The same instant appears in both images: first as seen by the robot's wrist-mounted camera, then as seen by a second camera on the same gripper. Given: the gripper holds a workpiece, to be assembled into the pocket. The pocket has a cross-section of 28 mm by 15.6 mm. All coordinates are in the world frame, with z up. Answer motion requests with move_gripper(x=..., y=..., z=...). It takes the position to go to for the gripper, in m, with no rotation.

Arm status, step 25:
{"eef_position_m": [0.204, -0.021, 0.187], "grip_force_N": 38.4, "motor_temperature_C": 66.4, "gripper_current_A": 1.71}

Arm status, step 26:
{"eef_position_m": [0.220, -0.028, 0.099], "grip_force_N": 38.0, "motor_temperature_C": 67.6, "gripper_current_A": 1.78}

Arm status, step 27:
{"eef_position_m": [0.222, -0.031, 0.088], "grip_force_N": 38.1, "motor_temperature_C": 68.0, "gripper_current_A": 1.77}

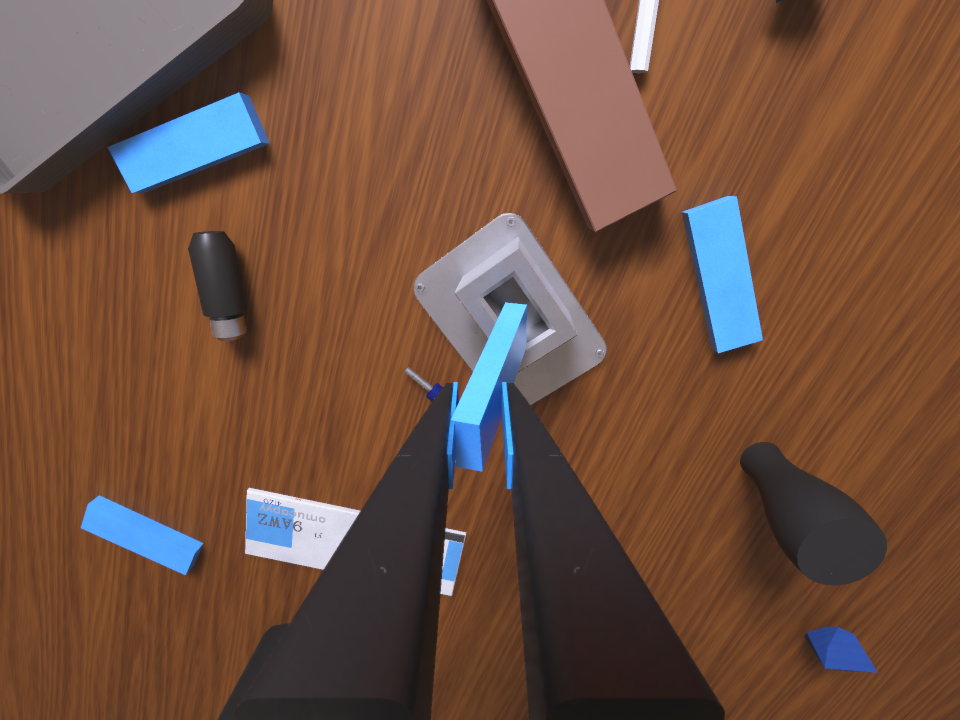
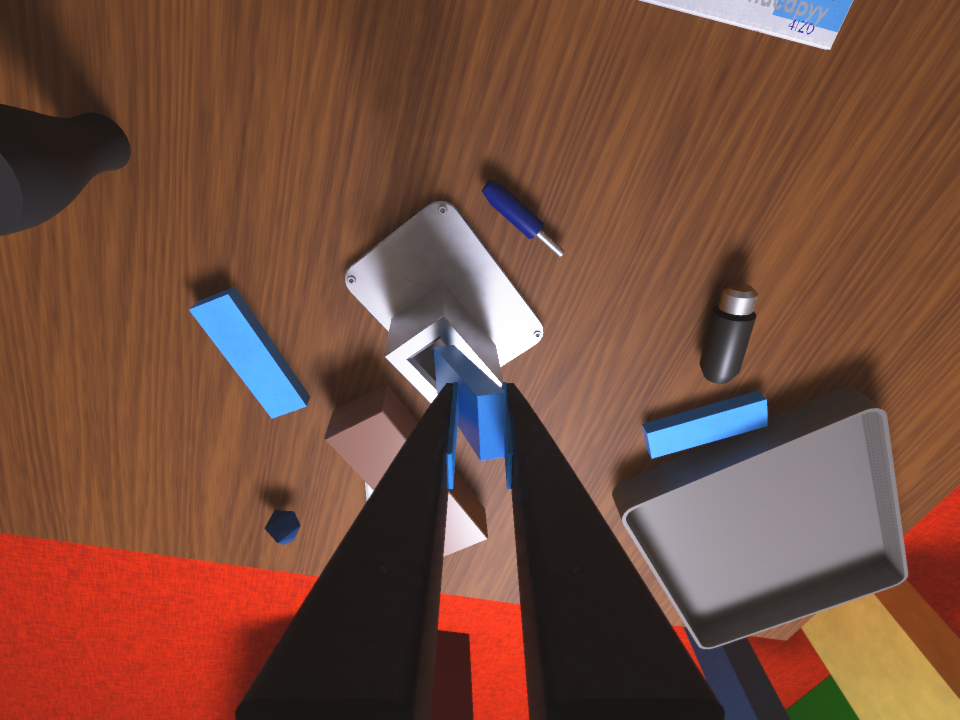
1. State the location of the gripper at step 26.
[0.220, -0.028, 0.099]

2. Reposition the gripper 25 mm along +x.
move_gripper(x=0.247, y=-0.031, z=0.088)
